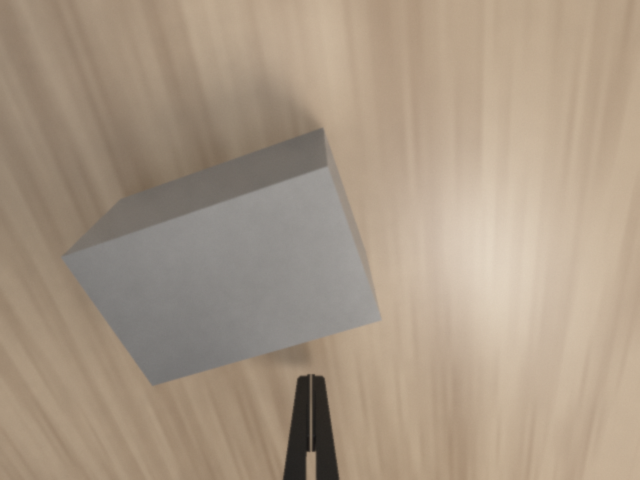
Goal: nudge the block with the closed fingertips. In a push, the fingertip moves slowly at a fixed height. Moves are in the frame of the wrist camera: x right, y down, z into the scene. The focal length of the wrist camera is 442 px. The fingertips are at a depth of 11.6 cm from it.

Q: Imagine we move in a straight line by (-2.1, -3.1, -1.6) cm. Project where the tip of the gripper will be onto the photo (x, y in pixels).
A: (218, 268)

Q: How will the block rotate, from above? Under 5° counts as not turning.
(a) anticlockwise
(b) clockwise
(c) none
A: b

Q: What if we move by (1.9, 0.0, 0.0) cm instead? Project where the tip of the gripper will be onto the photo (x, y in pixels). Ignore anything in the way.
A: (383, 382)
